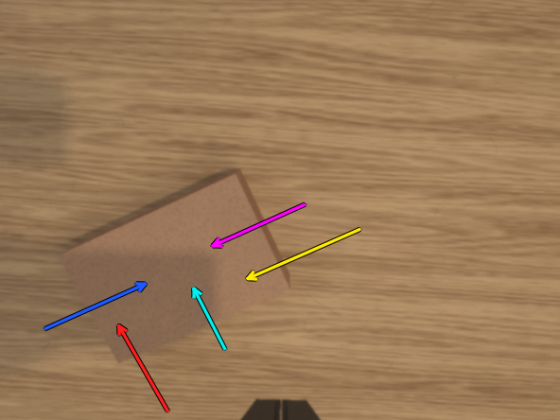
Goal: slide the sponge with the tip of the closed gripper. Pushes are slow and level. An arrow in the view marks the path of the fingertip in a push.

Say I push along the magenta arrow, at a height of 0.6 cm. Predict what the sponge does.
It slides along with almost no turn.
